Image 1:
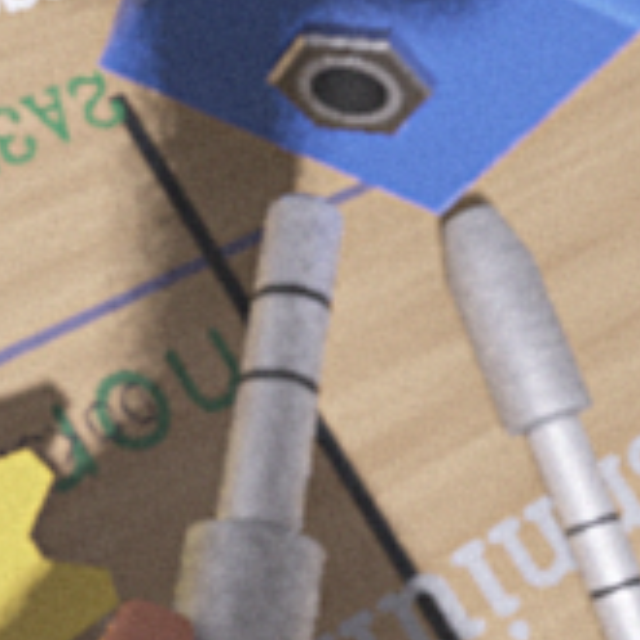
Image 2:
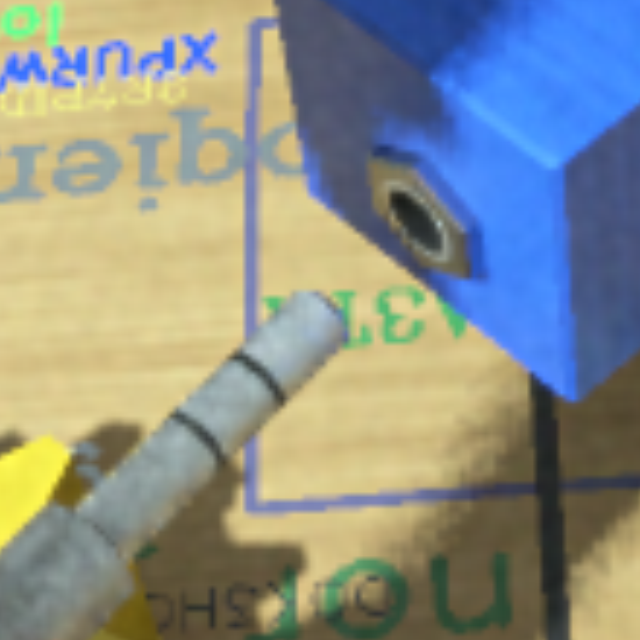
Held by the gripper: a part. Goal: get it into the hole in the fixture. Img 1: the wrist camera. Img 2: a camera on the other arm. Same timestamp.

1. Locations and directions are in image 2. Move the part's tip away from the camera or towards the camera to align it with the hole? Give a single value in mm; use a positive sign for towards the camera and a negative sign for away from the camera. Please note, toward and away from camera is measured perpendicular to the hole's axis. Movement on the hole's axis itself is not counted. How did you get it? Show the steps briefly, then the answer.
Image 2: tip at (328, 310), hole at (416, 220)
Image 1: tip at (307, 207), hole at (349, 91)
Let g be the gap along the axis, d the offset away from image 2's camera, and s the offset downward in image 2
s ≈ 1.3 mm
In image 2 it looks 10.8 mm out along the axis: 0.93 g + 0.37 d = 10.8
In image 1 it looks -0.9 mm across the axis (right is positive): -0.74 d + 0.67 s = -0.9
Solving: g = 10.7 mm, d = 2.4 mm
So: 2.4
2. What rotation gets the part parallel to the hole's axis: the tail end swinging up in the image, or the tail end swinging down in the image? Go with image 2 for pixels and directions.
Up
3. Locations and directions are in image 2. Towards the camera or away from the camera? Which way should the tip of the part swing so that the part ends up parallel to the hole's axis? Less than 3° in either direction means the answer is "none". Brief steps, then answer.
Tip at (328, 310)
30 mm back along its center line: (89, 548)
If it were straight, that would be at (66, 528)
The difference has a component of 3.6 px towards the camera
At about 2.69 px/mm, that's 3.6 / 2.69 = 1.3 mm
Its tail end leans asin(1.3 / 30) = 2° that way, so its tip points away from the camera
So: none
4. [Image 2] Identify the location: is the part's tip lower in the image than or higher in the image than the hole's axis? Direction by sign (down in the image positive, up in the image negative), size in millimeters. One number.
1.3
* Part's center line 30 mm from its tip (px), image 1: (254, 544)
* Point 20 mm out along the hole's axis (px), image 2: (245, 359)
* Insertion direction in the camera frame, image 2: [0.68, -0.66, 0.32]
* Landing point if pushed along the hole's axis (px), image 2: (417, 238)
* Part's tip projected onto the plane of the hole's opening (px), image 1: (334, 106)
